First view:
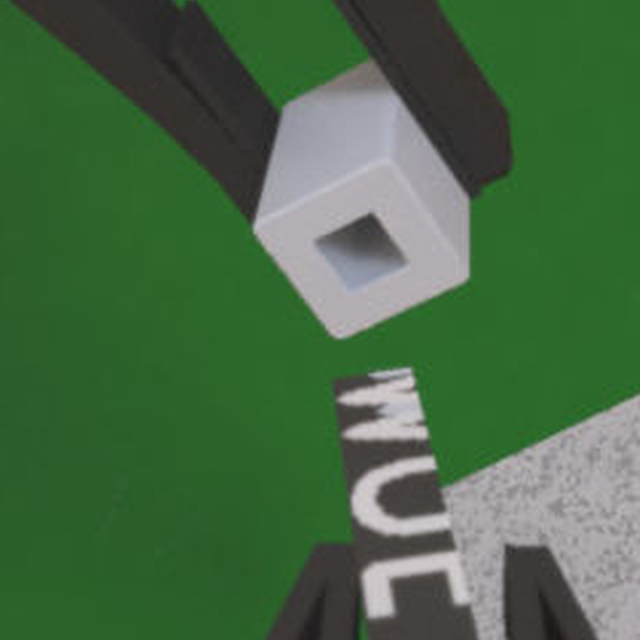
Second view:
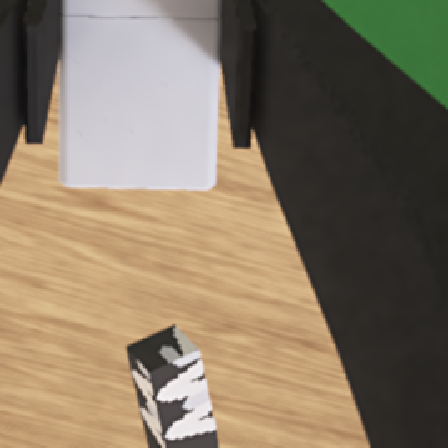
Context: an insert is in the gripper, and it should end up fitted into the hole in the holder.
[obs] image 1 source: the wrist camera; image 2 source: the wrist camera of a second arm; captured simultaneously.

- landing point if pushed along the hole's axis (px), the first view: (390, 242)
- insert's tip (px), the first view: (375, 408)
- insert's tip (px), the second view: (161, 347)
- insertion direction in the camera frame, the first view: [0.08, -0.44, 0.89]
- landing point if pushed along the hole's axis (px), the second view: (166, 153)
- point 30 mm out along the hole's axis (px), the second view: (133, 367)
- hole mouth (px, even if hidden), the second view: (137, 153)
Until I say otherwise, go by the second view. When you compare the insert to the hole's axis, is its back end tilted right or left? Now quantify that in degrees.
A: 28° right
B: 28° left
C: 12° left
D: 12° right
D
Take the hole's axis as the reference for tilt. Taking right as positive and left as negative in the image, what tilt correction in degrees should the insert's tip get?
12°
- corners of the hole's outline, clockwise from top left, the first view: (312, 242), (372, 212), (409, 265), (350, 294)
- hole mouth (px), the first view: (361, 254)
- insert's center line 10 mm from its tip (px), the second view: (176, 416)
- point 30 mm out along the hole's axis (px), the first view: (338, 442)
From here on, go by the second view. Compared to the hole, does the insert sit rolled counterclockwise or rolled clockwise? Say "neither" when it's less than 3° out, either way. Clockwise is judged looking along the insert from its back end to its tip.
clockwise
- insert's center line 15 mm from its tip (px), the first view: (394, 507)
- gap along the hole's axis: 27.2 mm
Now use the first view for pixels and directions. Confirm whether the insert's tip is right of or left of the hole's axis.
right
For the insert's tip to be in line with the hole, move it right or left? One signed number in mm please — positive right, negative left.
-3.0
